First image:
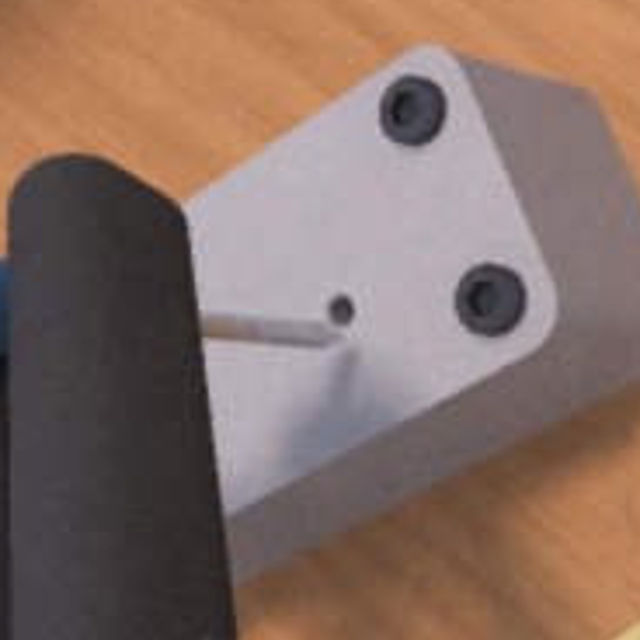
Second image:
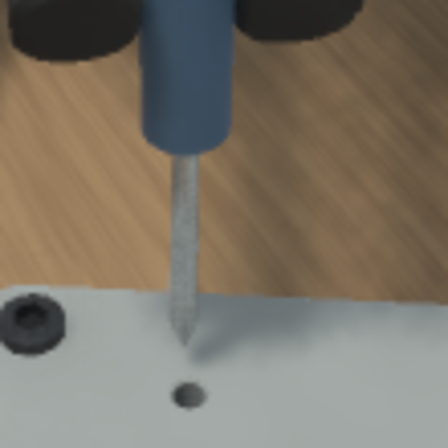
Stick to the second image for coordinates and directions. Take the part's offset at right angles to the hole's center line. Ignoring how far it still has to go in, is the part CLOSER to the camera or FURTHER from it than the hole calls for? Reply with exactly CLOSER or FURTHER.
FURTHER
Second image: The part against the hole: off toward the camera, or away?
away
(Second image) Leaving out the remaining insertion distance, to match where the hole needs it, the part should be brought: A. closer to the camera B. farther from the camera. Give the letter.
A
